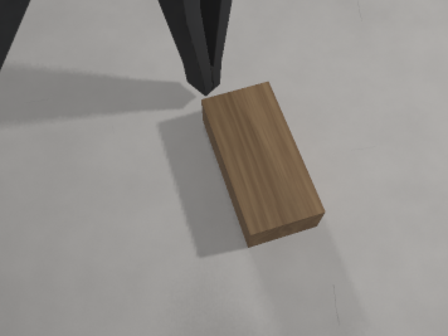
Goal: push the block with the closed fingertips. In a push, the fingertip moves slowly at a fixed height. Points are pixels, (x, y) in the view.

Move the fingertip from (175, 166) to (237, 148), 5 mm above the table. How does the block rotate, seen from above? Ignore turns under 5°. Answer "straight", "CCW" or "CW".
CW
